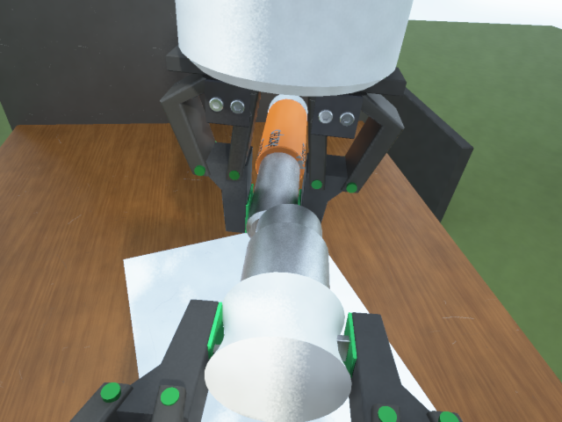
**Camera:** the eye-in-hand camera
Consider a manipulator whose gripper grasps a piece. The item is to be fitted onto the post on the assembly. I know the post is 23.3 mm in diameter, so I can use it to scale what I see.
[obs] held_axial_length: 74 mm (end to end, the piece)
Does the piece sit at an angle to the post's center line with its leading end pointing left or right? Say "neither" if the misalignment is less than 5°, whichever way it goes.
neither
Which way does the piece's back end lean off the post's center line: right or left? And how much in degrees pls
0°
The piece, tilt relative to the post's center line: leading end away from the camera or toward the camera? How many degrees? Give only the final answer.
Away, 5°
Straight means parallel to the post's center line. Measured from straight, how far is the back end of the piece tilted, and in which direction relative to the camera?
5°, toward the camera
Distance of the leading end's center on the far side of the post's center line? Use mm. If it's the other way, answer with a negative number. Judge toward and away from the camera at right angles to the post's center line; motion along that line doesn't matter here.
-4
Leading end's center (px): x=289, y=230
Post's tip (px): x=270, y=232
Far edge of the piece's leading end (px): x=285, y=255
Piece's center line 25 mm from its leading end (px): x=286, y=268
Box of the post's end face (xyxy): [249, 216, 291, 248]
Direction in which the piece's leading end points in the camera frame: [0.06, -0.55, 0.83]
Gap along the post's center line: 1 mm
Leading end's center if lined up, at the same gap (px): x=270, y=234
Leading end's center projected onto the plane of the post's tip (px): x=289, y=229
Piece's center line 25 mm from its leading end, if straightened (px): x=285, y=272
